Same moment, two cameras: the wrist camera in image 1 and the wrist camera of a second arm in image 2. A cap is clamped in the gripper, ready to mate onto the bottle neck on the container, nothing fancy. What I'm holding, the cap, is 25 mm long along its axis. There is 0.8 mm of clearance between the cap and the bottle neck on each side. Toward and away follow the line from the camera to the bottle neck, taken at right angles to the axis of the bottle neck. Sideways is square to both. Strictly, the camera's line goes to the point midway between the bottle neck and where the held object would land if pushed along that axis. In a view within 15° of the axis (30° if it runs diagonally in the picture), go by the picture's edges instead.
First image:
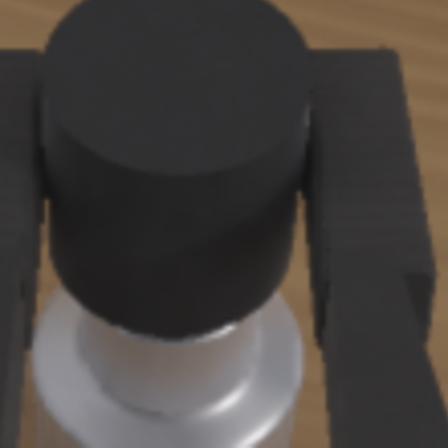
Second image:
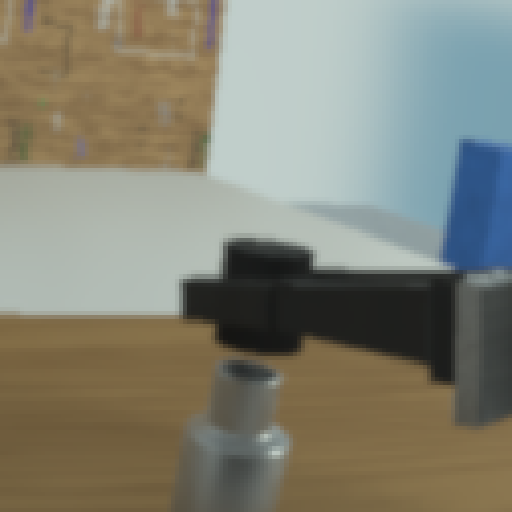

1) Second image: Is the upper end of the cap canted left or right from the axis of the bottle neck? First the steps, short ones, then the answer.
Bottom at [257, 343]
20 mm back along its center line: [267, 267]
If it were straight, that would be at [270, 268]
The difference has a component of 3.2 px left
At about 3.9 px/mm, that's 3.2 / 3.9 = 0.8 mm
Its upper end leans asin(0.8 / 20) = 2° that way, so its bottom points right
Answer: left
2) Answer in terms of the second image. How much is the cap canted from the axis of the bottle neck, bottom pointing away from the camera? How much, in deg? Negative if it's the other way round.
-2
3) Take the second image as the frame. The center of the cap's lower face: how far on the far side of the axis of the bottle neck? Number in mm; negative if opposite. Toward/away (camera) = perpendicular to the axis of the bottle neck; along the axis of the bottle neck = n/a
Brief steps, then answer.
The second image: bottom at [257, 343], bottle neck at [248, 370]
The first image: bottom at [170, 239], bottle neck at [171, 267]
Let g be the gap along the axis, d the offset away from the second image's camera, and s the offset to the right in the second image
s ≈ 1.1 mm
In the second image it looks 7.2 mm out along the axis: 0.95 g + 0.31 d = 7.2
In the first image it looks -0.3 mm across the axis (right is positive): 0.73 d + 0.69 s = -0.3
Solving: g = 8.1 mm, d = -1.5 mm
Answer: -1.5
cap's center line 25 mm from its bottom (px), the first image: [177, 70]
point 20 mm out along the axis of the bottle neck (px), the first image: [177, 153]
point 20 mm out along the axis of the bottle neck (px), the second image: [261, 297]
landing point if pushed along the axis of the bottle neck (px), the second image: [252, 373]
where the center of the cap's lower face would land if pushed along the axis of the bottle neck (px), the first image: [168, 282]
